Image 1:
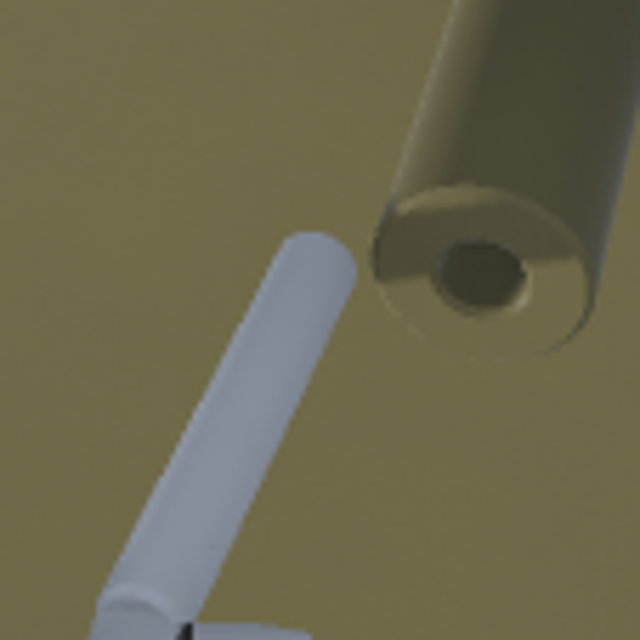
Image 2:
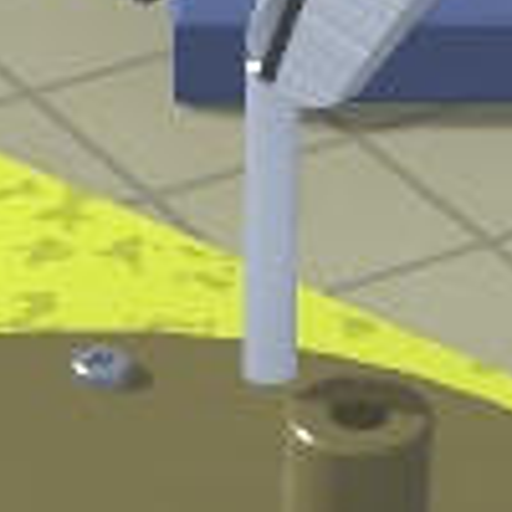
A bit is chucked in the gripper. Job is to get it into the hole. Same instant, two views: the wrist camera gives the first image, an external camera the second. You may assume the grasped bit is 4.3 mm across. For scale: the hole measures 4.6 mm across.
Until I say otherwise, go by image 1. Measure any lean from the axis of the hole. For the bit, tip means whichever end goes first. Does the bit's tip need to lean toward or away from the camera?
It needs to lean toward the camera.
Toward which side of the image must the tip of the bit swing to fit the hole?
Left
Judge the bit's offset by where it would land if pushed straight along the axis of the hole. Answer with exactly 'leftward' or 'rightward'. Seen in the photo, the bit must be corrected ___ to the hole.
rightward
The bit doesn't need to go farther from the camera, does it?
No, it doesn't.
